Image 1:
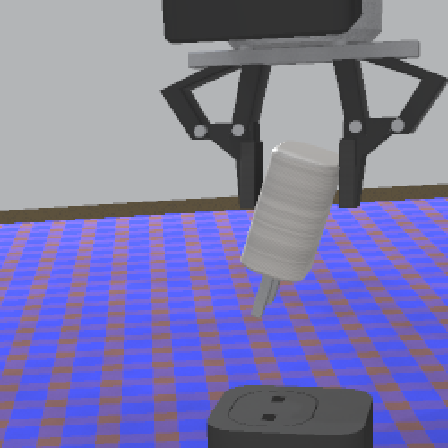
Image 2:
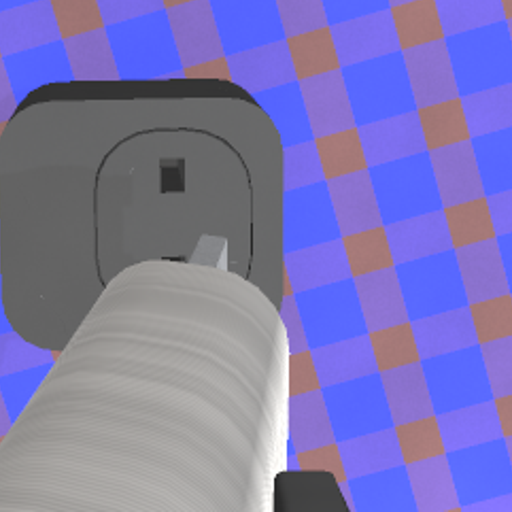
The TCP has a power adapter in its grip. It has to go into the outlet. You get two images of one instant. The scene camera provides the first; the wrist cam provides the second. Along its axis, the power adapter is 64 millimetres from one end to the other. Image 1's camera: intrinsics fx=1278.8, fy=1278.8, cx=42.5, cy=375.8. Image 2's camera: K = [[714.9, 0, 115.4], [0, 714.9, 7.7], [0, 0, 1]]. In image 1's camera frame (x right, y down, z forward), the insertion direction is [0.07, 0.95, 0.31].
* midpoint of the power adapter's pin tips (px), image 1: [262, 308]
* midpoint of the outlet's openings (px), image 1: [273, 408]
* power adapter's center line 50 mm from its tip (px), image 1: [299, 189]
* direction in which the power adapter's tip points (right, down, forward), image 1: [-0.22, 0.90, 0.39]
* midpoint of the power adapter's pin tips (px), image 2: [214, 321]
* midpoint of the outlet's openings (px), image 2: [173, 224]
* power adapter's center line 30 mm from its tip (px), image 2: [169, 451]
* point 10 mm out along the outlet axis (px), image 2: [176, 244]
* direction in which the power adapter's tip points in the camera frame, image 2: [0.31, -0.10, 0.95]
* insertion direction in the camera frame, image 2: [0.00, -0.09, 1.00]
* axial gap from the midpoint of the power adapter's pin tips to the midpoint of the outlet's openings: 42.7 mm
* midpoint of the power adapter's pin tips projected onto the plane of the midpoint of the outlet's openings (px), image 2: [187, 217]
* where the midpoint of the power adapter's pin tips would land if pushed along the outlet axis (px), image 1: [264, 409]
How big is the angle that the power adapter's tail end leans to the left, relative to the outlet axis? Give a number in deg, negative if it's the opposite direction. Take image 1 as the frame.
-17
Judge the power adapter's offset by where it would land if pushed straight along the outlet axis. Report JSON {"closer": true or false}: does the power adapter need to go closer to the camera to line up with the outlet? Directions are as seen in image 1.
{"closer": false}
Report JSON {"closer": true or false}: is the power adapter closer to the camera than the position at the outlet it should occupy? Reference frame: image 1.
{"closer": true}
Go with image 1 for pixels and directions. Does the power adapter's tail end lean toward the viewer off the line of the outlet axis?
yes
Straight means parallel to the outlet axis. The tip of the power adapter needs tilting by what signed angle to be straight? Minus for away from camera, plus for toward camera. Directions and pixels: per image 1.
+3°
